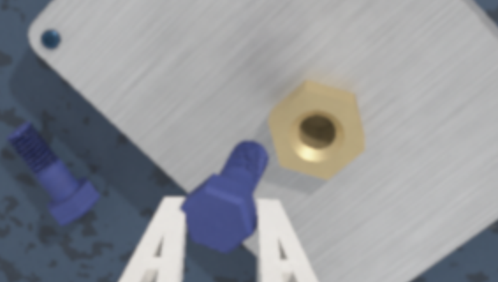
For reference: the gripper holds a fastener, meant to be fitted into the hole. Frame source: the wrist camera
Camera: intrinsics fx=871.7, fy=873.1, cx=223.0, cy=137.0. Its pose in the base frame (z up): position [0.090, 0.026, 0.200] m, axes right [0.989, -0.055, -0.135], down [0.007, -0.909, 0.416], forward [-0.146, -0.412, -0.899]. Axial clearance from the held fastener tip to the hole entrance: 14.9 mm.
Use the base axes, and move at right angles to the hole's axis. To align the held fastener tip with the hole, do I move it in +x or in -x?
+x
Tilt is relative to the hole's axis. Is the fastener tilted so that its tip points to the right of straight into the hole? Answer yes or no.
yes
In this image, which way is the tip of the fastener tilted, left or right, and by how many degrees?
Right, 7 degrees
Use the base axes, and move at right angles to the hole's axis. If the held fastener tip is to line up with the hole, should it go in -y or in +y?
-y
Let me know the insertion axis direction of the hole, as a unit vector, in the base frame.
[0.00, 0.00, -1.00]
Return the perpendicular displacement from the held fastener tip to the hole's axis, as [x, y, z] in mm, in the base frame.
[12.9, -2.1, 0.0]
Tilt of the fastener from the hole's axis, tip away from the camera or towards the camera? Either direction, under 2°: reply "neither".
Towards
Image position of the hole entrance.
(316, 135)
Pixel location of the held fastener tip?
(250, 156)
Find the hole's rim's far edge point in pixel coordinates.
(313, 153)
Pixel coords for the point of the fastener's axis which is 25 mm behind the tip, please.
(217, 218)
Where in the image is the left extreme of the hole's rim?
(297, 132)
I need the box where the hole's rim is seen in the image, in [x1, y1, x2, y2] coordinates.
[297, 118, 336, 153]
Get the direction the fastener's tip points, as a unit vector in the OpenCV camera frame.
[0.27, -0.43, 0.86]
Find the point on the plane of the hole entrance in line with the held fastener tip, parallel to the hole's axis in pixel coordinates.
(257, 126)
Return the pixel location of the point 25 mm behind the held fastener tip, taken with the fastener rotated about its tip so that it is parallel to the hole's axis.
(235, 216)
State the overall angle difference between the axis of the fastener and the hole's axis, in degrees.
8°
